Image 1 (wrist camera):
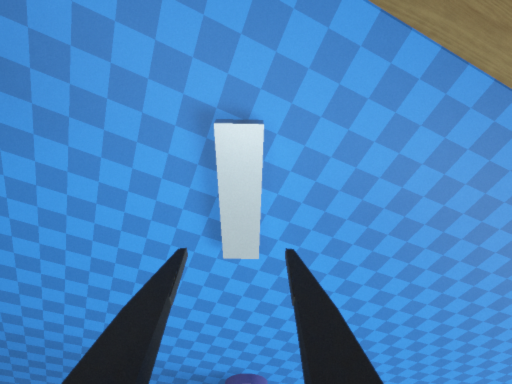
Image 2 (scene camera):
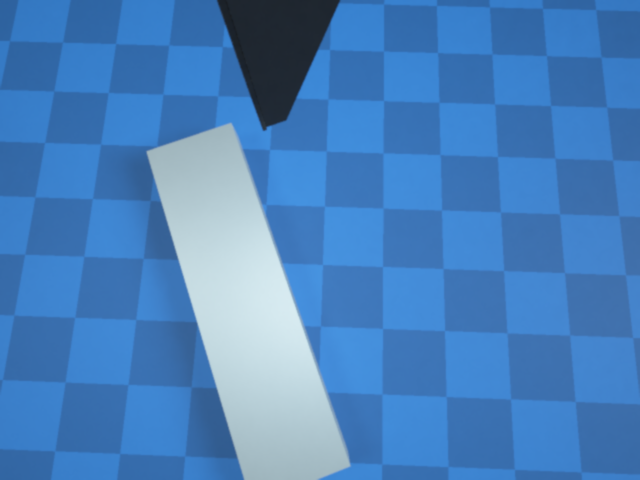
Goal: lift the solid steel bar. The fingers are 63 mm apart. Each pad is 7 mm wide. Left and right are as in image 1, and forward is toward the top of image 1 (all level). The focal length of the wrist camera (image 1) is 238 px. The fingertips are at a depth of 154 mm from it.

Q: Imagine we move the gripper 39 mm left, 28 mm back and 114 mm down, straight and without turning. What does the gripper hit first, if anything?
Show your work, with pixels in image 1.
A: Path of the gripper's tip: [236, 251] to [209, 194]
Height above the table: 108 mm to -6 mm
After 102 mm, a finger hits the solid steel bar at [243, 198].
Answer: The solid steel bar

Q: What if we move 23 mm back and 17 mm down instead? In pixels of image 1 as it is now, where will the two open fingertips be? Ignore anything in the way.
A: [197, 257] and [280, 257]

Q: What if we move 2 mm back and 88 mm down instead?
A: [209, 185] and [274, 186]

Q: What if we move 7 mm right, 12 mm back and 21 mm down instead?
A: [206, 241] and [290, 242]

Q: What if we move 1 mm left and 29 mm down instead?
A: [196, 222] and [280, 223]
